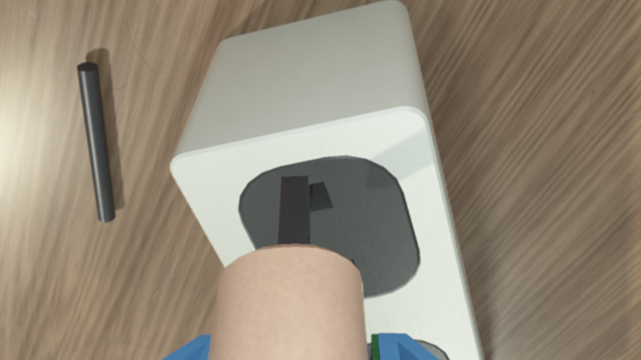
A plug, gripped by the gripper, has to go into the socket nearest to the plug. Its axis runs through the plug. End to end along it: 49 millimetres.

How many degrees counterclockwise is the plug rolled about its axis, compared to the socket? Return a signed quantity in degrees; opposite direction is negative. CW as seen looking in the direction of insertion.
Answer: -14.2

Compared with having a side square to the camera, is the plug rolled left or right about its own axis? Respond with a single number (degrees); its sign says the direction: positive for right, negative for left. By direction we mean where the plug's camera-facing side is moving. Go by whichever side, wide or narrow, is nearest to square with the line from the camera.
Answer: -4.2

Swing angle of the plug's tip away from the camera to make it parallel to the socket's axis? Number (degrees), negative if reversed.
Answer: +5.6

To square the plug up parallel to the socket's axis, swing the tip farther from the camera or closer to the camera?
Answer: farther

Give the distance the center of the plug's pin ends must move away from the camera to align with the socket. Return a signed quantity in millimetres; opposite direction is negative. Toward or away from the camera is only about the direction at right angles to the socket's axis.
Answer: +16
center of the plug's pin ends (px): (300, 233)
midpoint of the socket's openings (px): (332, 237)
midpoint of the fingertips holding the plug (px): (304, 357)
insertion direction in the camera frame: [0.00, -0.58, 0.82]
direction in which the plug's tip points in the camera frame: [-0.06, -0.66, 0.75]
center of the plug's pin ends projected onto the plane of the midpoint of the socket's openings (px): (306, 177)
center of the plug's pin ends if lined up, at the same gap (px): (330, 295)
